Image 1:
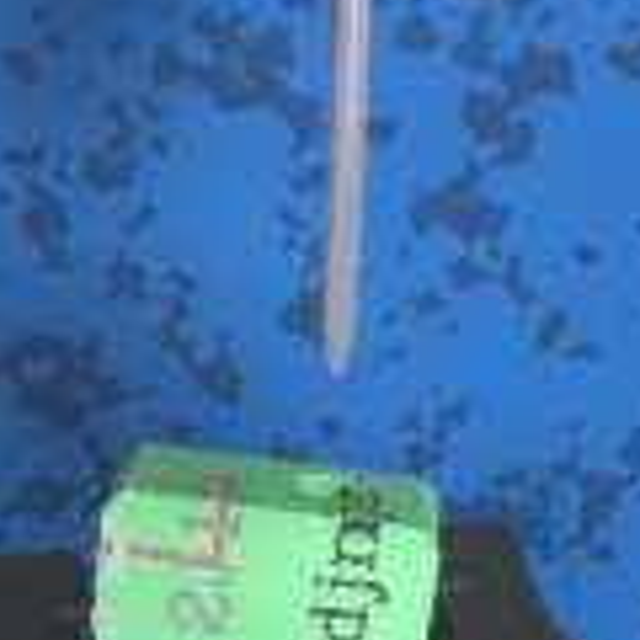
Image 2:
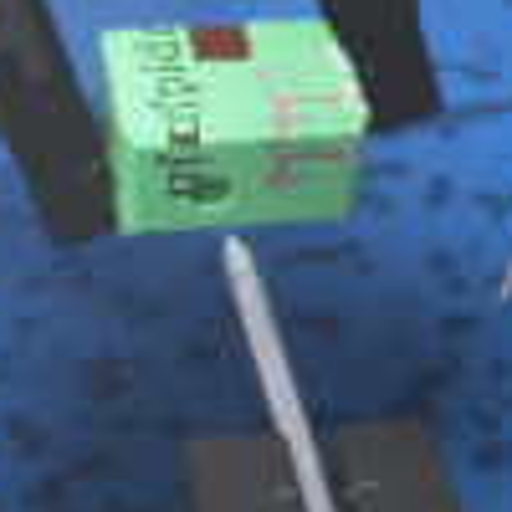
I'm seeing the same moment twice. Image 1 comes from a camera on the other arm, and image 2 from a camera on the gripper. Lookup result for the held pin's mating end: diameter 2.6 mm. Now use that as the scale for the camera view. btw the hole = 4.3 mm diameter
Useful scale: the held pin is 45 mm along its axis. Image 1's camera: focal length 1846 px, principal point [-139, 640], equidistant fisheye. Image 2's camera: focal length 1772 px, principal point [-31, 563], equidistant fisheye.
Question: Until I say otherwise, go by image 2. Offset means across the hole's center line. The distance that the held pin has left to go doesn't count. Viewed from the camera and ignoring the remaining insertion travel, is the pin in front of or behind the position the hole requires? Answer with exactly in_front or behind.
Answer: in_front

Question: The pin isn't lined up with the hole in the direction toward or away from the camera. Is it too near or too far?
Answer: Too near

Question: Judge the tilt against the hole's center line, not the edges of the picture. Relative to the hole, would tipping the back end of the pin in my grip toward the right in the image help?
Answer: No

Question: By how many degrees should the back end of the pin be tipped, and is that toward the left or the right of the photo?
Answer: 3°, toward the left.
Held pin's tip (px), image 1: [335, 378]
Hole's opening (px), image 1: [325, 485]
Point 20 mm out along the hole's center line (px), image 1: [353, 233]
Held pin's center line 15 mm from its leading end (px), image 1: [346, 180]
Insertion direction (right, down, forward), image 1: [-0.02, 0.90, 0.43]
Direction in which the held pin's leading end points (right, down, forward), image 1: [0.03, 0.90, 0.43]
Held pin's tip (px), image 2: [229, 234]
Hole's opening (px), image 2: [210, 193]
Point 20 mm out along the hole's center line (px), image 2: [244, 329]
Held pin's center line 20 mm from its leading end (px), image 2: [276, 377]
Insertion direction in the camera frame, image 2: [-0.07, -0.79, 0.61]
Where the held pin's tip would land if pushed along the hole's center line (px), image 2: [213, 173]
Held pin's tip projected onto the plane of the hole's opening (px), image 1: [321, 497]

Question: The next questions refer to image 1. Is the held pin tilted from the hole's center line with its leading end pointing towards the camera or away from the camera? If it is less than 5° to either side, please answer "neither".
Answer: neither

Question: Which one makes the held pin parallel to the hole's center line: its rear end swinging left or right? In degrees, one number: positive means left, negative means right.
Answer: -3

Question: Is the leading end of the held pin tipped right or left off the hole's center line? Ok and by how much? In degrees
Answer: 3° right
